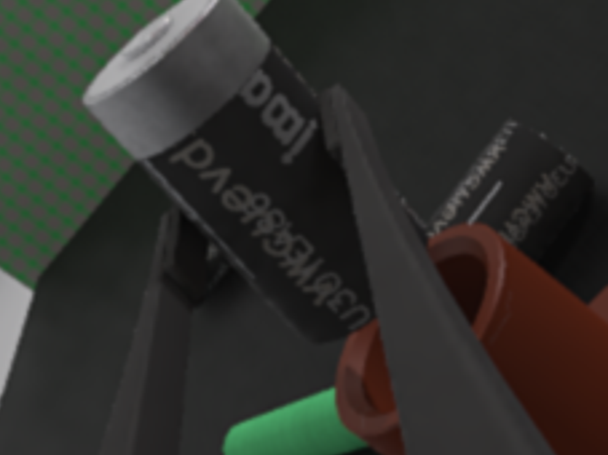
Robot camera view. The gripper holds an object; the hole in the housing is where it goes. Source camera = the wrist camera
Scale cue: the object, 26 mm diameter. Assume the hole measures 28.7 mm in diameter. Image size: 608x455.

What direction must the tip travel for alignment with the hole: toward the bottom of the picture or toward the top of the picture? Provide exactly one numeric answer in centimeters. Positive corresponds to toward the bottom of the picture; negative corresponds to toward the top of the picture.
0.0

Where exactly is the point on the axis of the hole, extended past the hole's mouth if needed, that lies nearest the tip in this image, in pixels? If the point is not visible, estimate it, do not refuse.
(362, 283)

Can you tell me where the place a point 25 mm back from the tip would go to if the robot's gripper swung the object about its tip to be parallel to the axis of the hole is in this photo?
(238, 185)

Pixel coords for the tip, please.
(361, 279)

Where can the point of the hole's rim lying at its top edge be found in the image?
(466, 248)

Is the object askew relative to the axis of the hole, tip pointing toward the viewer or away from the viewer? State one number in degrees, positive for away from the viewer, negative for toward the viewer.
4

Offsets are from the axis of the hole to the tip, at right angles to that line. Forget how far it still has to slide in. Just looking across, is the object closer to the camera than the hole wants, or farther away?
farther away

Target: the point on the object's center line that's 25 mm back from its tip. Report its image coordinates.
(260, 165)

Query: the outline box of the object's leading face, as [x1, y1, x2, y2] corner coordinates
[296, 218, 429, 344]

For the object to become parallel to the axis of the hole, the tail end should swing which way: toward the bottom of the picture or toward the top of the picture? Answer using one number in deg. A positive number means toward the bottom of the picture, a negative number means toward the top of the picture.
10

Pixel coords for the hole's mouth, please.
(413, 322)

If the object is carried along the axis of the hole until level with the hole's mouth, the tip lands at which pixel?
(412, 317)

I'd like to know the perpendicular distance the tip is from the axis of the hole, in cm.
0.1
